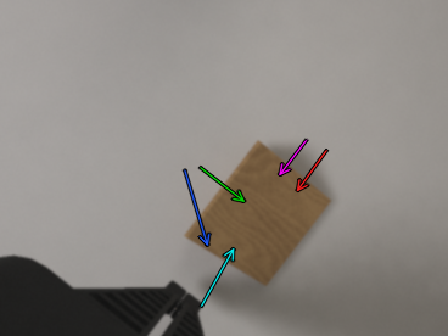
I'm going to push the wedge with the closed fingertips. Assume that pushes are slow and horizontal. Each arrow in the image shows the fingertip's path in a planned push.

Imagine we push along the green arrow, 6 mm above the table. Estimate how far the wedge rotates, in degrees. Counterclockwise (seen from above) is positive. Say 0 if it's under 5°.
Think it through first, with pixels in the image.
The push goes from (200, 167) to (243, 200).
In the image, it goes mostly right.
The center of mass is at (252, 208).
The push's line passes through the center of mass.
Pushing right, through the center of mass, slides it with almost no turn.
Answer: 0
